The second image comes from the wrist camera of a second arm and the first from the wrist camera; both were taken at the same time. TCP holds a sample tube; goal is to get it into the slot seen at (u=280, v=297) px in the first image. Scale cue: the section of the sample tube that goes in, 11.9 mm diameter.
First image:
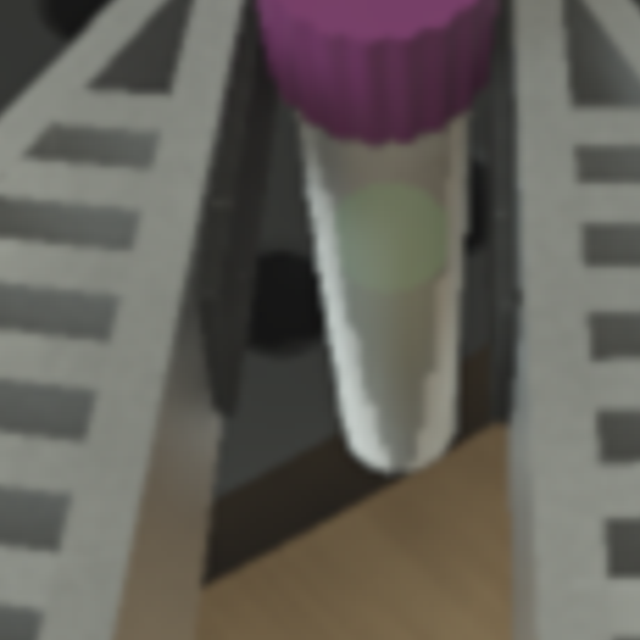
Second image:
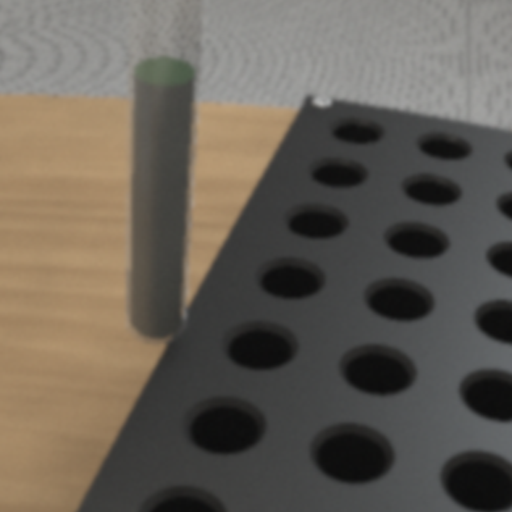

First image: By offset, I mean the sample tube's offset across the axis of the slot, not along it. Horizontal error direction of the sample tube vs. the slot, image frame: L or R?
R

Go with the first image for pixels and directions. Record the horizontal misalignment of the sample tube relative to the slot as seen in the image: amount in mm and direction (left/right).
13.9 mm right

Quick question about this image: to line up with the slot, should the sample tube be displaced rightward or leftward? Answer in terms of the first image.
It should be displaced leftward.

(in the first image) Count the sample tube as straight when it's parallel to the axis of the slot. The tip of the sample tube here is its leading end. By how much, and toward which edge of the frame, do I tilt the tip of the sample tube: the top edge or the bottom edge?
5° toward the top edge

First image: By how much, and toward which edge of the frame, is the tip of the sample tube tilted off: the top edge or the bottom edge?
5° toward the bottom edge

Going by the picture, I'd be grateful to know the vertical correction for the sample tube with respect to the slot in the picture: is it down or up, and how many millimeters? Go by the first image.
Up, 15.9 mm
